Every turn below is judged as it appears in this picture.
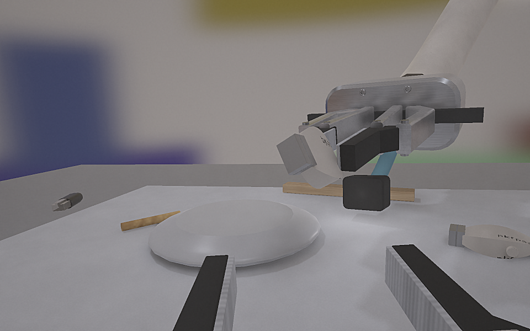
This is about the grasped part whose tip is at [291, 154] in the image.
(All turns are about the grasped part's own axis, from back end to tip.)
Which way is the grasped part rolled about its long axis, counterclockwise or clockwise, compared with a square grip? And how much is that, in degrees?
31 deg counterclockwise
